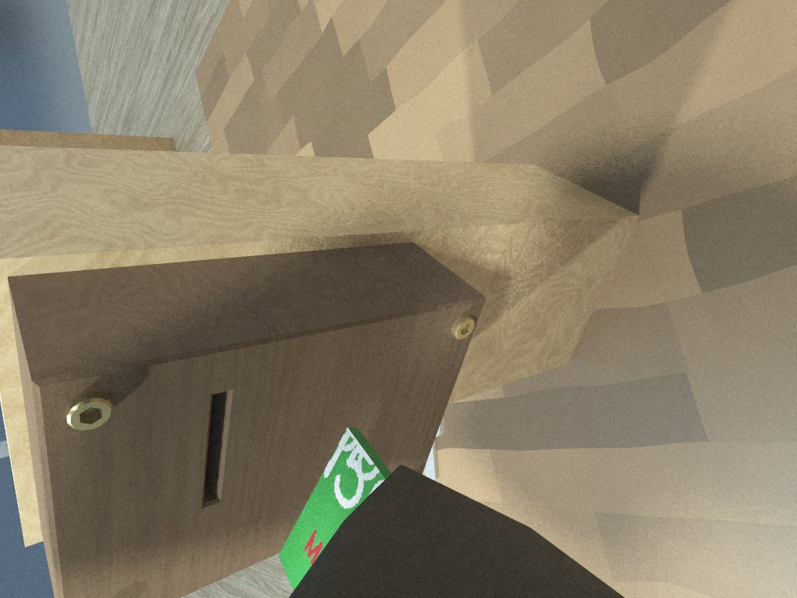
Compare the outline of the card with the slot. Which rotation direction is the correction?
Counterclockwise
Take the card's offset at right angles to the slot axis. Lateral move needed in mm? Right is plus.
-9.9 mm
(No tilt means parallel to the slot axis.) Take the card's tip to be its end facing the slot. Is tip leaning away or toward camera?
away
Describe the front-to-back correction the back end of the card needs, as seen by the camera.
Leaning away from the camera
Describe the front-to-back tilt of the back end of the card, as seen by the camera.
Leaning toward the camera
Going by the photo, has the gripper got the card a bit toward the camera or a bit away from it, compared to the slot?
A bit away from the camera, 3.6 mm.
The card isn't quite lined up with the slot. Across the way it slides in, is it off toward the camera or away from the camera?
away
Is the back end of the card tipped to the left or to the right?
left
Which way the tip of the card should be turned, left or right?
It should be turned to the left.
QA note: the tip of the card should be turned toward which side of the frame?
Left
